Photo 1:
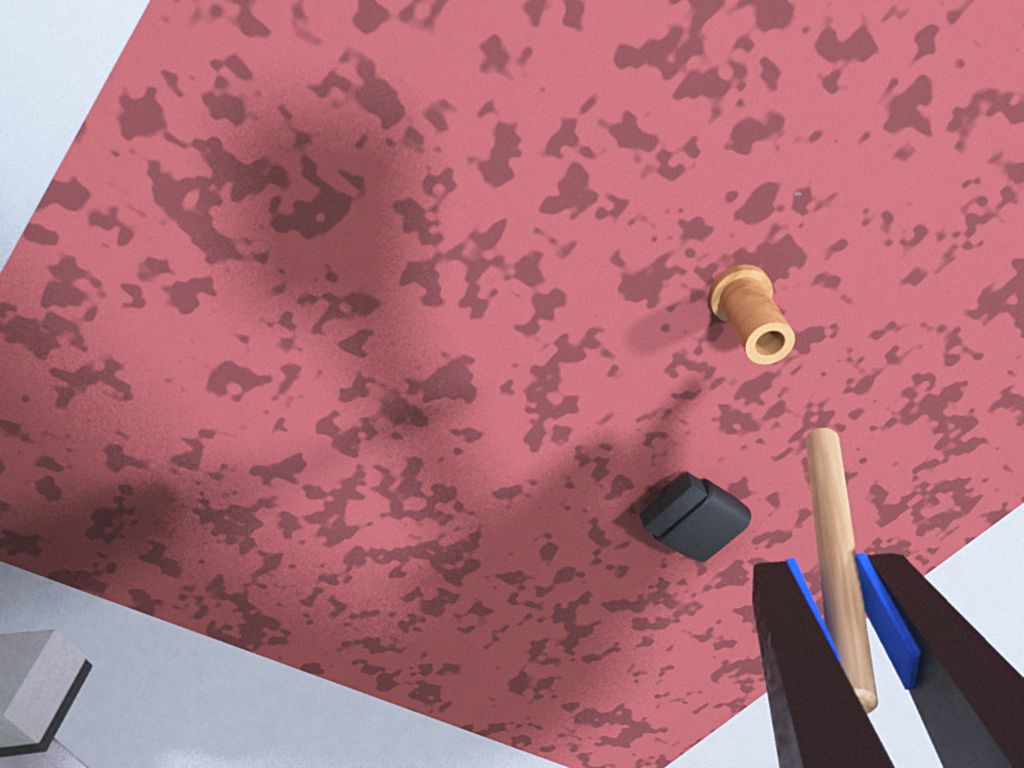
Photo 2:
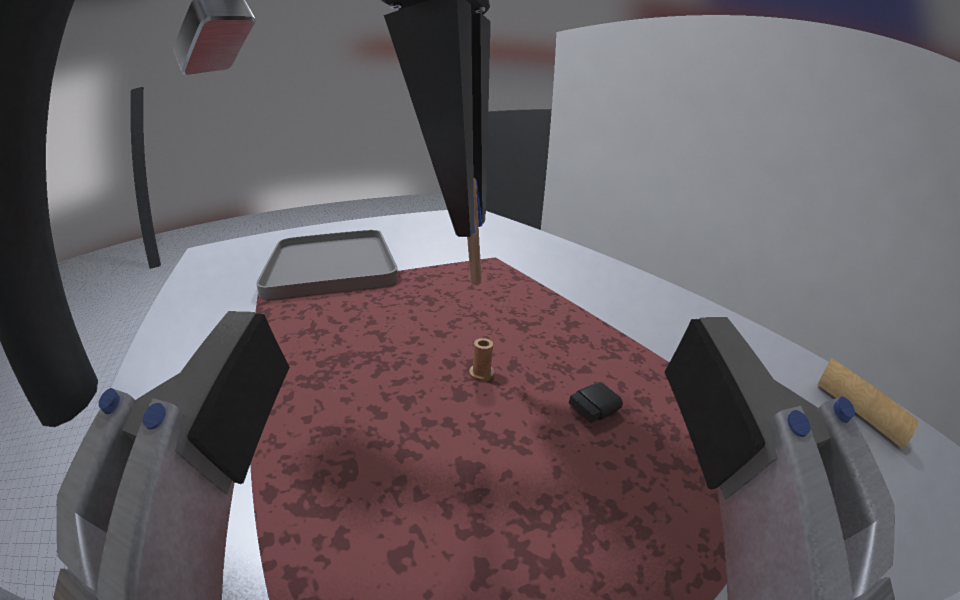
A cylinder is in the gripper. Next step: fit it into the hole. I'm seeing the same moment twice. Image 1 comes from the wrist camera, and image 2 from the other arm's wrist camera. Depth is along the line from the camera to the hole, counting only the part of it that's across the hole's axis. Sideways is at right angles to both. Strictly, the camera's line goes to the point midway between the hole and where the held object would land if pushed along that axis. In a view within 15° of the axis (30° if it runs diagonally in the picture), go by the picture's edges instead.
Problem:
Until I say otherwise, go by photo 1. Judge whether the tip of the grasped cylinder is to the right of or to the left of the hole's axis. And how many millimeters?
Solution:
left, 0.8 mm
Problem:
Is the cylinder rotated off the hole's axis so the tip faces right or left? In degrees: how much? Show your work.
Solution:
Tip at (821, 438)
50 mm back along its center line: (848, 649)
If it were straight, that would be at (948, 650)
The difference has a component of 84.4 px left
At about 6.88 px/mm, that's 84.4 / 6.88 = 12.3 mm
Its rear end leans asin(12.3 / 50) = 14° that way, so its tip points right
So: right, 14°
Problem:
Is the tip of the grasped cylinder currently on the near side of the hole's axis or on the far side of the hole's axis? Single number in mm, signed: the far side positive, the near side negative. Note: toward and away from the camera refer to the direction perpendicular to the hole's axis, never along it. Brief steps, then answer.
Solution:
Photo 1: tip at (821, 438), hole at (770, 343)
Photo 2: tip at (476, 282), hole at (483, 343)
Let g be the gap along the axis, d the offset away from photo 1's camera, and s the offset to the right in photo 1
s ≈ -0.8 mm
In photo 1 it looks 20.5 mm out along the axis: 0.64 g + 0.77 d = 20.5
In photo 2 it looks -6.4 mm across the axis (right is positive): 0.97 d - 0.24 s = -6.4
Solving: g = 40.2 mm, d = -6.8 mm
So: -6.8
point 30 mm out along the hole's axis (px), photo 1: (818, 424)
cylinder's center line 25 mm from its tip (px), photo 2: (473, 243)
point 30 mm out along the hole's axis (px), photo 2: (486, 298)
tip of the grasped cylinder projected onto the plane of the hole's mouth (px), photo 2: (472, 344)
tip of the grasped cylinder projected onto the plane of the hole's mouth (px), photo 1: (755, 325)
